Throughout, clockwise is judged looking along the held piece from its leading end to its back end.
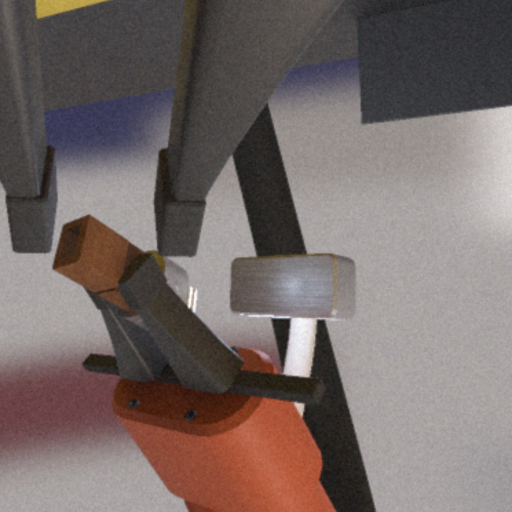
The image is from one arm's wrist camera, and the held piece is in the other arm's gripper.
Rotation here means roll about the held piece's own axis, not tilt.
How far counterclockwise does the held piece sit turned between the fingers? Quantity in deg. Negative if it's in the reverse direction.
9
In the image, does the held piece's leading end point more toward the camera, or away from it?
Toward
